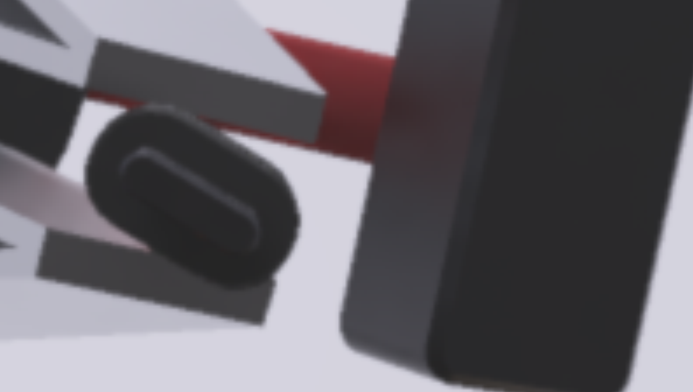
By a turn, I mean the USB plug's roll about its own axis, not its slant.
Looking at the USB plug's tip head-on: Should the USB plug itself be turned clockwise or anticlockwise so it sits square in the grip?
Anticlockwise
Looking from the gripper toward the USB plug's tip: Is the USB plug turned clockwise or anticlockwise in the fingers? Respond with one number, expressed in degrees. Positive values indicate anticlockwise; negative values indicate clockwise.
+16
